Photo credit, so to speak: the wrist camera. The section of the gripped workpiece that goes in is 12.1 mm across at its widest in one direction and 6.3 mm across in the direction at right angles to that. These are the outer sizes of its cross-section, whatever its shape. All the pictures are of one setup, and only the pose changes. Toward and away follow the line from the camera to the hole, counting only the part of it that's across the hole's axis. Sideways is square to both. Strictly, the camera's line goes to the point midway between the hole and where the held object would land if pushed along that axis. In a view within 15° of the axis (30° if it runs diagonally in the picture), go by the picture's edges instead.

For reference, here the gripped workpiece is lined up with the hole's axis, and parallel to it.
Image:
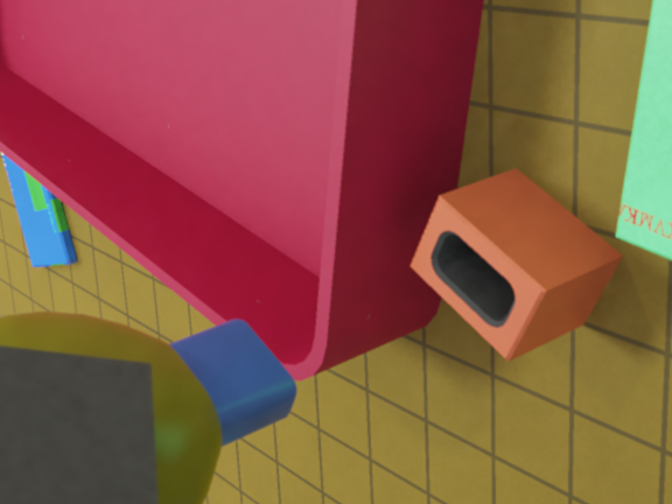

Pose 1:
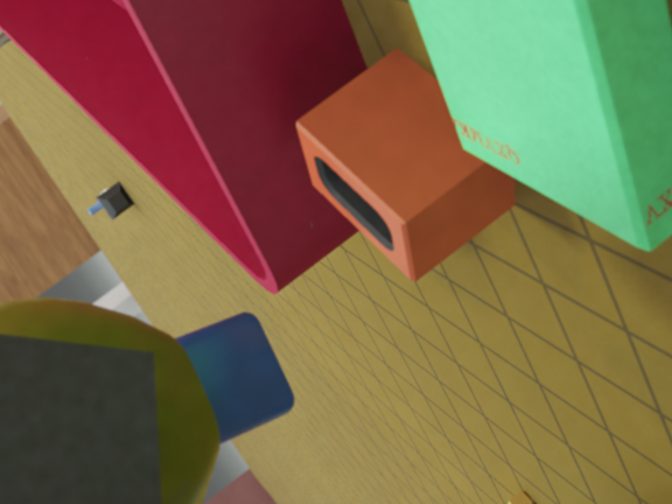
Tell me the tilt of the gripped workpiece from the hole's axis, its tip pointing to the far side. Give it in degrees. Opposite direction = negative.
26
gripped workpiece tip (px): [263, 363]
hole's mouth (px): [353, 203]
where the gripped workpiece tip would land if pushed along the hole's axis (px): [393, 263]

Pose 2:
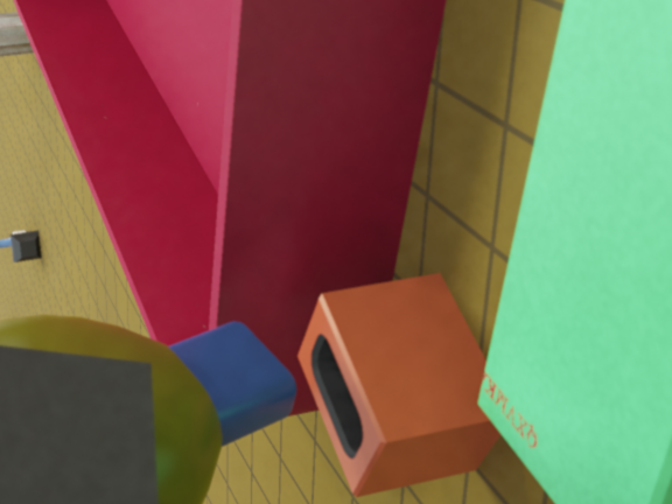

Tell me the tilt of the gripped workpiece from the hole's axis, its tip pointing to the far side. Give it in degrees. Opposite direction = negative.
14
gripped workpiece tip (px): [262, 367]
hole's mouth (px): [335, 395]
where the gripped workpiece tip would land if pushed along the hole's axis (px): [320, 356]

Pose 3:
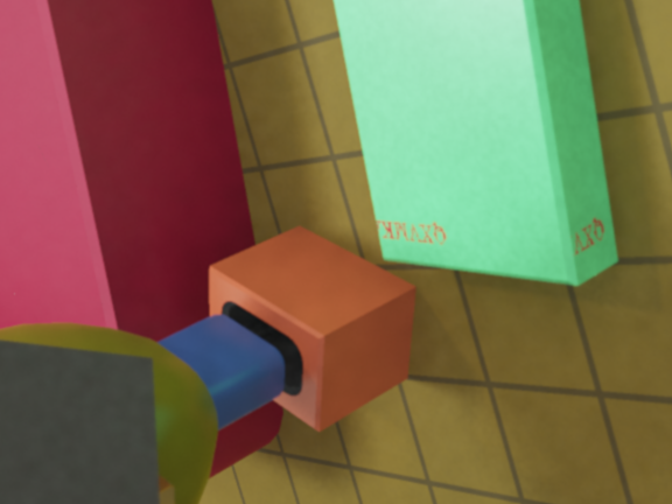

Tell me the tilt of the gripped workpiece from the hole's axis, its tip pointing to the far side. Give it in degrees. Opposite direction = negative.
0
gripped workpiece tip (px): [249, 352]
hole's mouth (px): [260, 347]
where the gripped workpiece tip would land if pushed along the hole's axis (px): [259, 347]

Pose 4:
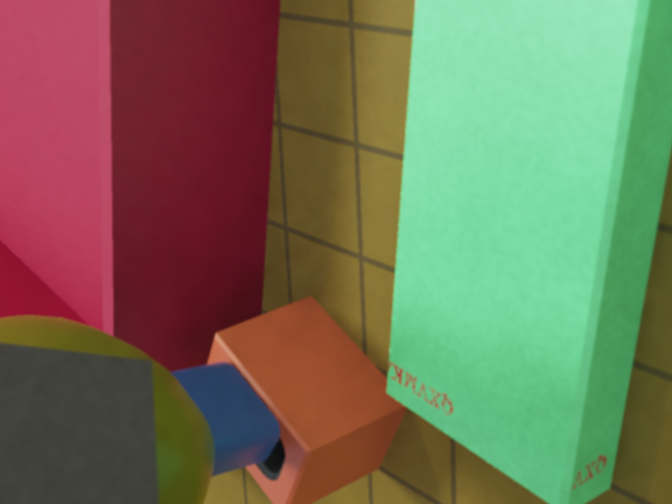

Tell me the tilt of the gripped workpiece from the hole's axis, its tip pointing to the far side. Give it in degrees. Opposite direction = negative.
13
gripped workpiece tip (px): [244, 410]
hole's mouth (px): [247, 425]
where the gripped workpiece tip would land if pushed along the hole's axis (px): [250, 407]

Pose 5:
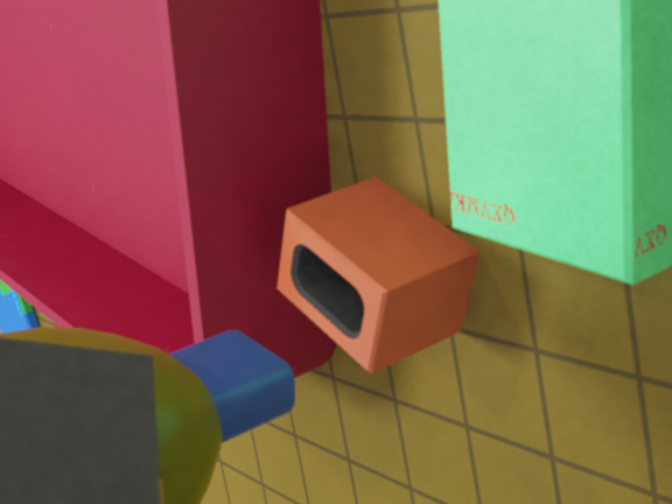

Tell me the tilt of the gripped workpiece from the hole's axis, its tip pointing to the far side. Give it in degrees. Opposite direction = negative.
3
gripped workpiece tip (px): [262, 368]
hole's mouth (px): [326, 290]
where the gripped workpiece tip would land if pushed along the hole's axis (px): [361, 324]

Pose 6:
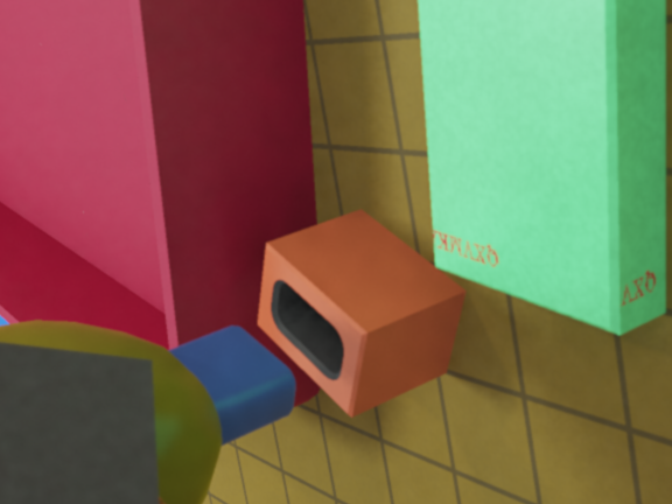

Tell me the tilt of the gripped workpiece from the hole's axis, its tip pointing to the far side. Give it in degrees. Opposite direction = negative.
3
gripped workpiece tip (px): [262, 368]
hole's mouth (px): [305, 329]
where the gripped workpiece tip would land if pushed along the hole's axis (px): [321, 343]

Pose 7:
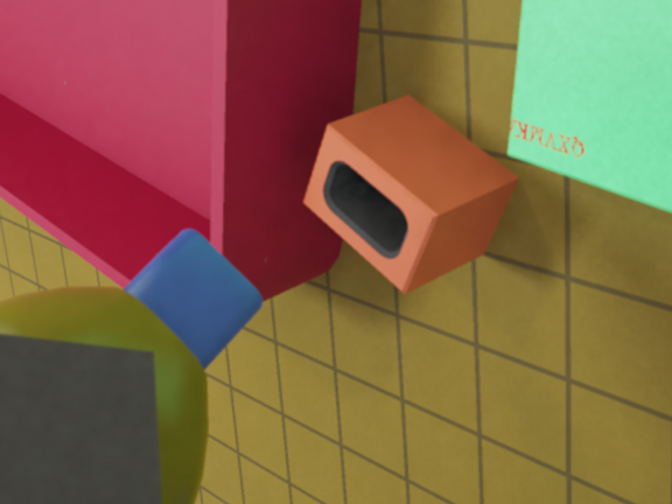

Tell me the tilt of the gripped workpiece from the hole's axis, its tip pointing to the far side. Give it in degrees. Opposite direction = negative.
-7
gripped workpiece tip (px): [220, 269]
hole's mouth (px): [363, 209]
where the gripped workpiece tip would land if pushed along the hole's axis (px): [363, 208]
